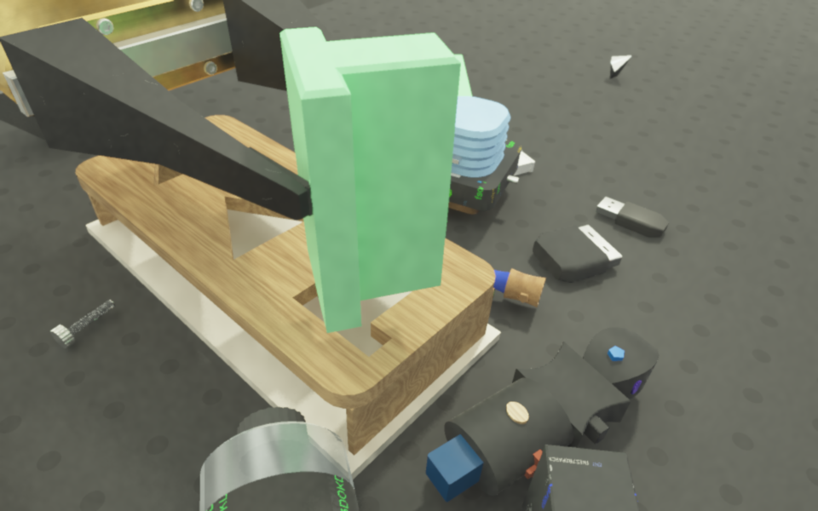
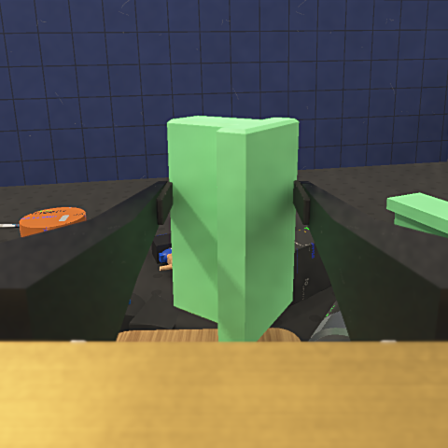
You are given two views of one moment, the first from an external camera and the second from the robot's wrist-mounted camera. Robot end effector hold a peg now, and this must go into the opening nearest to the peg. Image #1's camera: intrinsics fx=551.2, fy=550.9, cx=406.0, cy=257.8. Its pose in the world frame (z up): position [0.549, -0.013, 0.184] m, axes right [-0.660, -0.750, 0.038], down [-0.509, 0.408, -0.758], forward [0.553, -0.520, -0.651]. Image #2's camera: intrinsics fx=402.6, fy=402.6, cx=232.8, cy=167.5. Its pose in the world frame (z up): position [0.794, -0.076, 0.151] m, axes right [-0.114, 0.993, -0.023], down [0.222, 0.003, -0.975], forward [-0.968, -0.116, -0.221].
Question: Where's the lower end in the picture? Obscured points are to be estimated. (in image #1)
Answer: [375, 280]
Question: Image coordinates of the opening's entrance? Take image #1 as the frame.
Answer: [369, 296]
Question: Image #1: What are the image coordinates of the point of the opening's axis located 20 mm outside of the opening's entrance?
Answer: [368, 255]
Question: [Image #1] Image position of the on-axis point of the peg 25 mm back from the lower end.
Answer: [374, 220]
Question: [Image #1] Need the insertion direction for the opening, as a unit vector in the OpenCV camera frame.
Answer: [-0.04, 0.76, 0.65]
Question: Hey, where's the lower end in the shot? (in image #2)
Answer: [226, 312]
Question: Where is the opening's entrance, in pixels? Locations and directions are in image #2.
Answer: [208, 375]
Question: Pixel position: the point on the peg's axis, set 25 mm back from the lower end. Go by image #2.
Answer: [226, 253]
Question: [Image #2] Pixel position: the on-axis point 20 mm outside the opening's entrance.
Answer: [206, 329]
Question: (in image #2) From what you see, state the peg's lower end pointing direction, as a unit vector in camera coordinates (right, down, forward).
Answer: [0.00, 0.98, 0.22]
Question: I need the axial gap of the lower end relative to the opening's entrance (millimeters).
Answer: 20.2
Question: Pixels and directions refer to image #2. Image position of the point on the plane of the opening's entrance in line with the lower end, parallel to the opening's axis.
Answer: [228, 356]
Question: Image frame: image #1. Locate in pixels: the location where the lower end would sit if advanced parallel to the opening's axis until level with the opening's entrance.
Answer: [375, 322]
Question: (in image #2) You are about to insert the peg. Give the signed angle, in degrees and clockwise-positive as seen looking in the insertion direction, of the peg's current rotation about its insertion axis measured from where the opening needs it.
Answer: +31.9°
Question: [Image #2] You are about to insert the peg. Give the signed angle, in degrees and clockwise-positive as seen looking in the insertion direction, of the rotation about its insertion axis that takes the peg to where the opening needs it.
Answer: -31.9°
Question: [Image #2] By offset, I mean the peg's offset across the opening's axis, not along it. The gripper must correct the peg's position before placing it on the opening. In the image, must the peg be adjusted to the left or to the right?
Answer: To the left
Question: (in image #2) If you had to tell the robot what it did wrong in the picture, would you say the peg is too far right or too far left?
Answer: I'd say it's too far right.
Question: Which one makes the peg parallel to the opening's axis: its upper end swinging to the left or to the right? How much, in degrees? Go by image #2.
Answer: 1.3 degrees left
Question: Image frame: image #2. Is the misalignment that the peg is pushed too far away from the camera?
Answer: Yes
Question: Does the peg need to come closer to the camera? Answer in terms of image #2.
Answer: Yes.
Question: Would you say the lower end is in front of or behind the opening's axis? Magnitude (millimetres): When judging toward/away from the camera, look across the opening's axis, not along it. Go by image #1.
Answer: 12.6 mm in front
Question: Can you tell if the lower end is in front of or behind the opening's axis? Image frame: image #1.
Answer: in front
